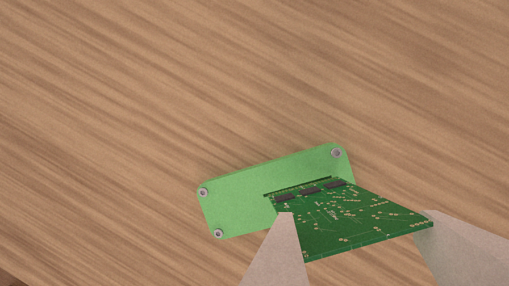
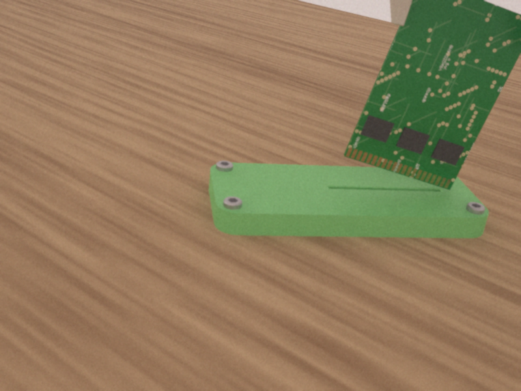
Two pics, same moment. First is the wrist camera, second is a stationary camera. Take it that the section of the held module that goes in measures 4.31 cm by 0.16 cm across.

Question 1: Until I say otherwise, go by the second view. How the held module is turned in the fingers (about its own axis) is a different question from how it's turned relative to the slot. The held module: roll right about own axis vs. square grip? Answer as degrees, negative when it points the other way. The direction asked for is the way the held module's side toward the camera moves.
11
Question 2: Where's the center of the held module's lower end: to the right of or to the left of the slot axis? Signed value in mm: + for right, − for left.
3.1
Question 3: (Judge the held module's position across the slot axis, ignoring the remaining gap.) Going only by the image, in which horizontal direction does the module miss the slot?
Rightward
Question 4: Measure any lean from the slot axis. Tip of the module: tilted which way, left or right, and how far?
13° to the left
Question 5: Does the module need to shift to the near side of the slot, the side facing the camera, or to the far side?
near
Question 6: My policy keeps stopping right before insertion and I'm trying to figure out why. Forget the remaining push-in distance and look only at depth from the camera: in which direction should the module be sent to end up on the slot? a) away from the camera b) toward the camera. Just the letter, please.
b
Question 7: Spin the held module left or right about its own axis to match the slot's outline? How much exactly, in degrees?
6° right
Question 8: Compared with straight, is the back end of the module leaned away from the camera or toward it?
Away from the camera
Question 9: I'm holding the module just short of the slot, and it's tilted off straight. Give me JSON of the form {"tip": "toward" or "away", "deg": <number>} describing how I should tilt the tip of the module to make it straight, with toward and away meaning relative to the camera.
{"tip": "away", "deg": 5}
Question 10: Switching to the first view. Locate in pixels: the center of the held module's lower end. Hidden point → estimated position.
[302, 186]
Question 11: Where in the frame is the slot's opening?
[296, 186]
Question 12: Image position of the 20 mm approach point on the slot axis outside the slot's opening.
[298, 199]
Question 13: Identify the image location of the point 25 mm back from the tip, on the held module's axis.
[319, 199]
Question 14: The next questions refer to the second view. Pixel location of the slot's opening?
[385, 188]
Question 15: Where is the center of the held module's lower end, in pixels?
[397, 172]
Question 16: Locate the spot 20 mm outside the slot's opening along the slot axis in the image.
[395, 138]
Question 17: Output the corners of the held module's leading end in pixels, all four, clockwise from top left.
[344, 155], [447, 188], [449, 190], [344, 156]
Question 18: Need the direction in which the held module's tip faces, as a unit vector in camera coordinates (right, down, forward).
[-0.33, 0.86, 0.39]
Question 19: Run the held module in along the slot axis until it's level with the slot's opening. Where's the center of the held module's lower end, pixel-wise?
[394, 187]
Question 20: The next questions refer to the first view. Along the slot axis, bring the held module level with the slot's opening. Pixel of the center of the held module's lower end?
[302, 183]
